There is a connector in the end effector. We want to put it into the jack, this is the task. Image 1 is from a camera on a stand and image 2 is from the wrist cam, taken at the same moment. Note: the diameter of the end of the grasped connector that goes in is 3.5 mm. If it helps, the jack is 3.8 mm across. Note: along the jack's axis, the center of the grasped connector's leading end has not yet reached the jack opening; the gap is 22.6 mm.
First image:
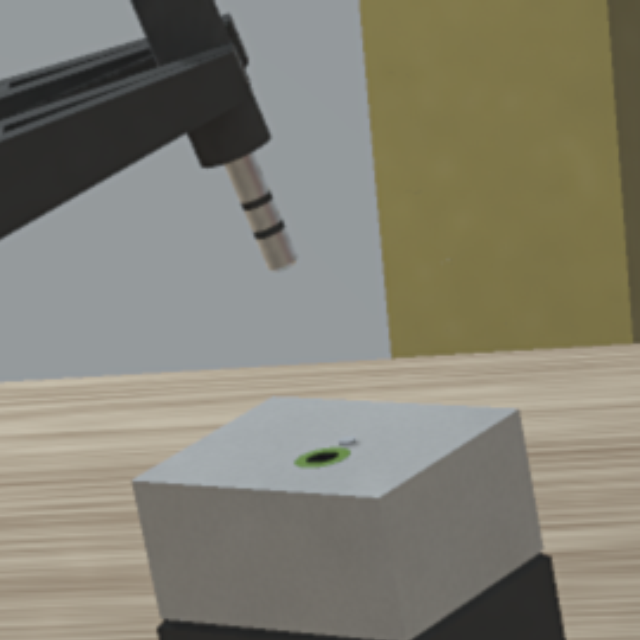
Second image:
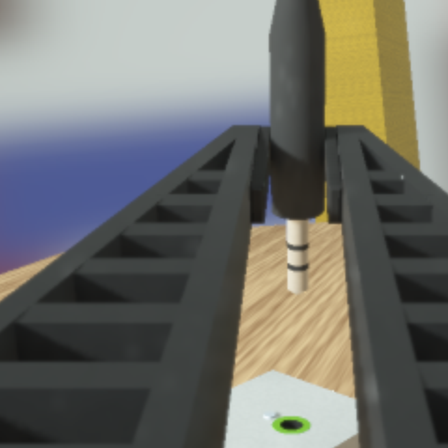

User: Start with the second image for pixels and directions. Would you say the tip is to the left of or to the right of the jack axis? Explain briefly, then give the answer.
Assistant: Tip at x=298, y=290, jack at x=291, y=425
Gap along the axis ≈ 22.6 mm
Pushed straight in, it lands at x=295, y=425
Its miss has a component of 4.4 px to the right
Scale that way ≈ 6.13 px/mm
Offset = 4.4 / 6.13 = 0.7 mm
Answer: Right

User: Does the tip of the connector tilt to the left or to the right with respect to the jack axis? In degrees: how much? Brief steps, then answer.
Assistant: Tip at x=298, y=290
30 mm back along its center line: x=297, y=111
If it were straight, that would be at x=301, y=103
The difference has a component of 3.8 px to the left
At about 6.5 px/mm, that's 3.8 / 6.5 = 0.6 mm
Its tail end leans asin(0.6 / 30) = 1° that way, so its tip points to the right
Answer: Right, 1°

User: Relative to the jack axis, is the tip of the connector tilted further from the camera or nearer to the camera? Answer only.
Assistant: Further
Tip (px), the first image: x=285, y=267
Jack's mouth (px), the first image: x=322, y=457
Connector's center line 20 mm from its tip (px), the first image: x=214, y=101
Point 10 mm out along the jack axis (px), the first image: x=306, y=373
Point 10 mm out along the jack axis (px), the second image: x=292, y=365
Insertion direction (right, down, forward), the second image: [-0.02, 1.00, 0.09]
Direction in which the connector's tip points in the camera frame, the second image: [0.00, 0.96, 0.29]
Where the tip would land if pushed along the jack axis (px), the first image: x=322, y=459
